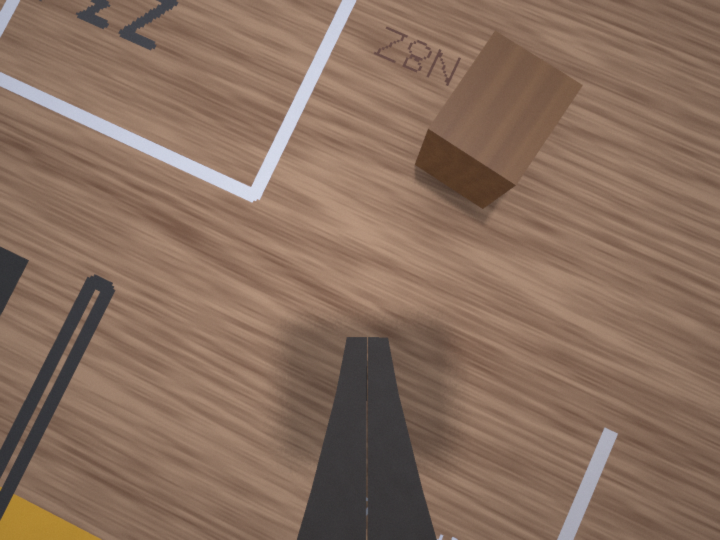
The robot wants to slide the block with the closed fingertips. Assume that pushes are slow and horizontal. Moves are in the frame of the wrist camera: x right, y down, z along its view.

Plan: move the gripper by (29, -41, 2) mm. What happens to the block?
It slides, and turns counterclockwise by about 25° (seen from above).
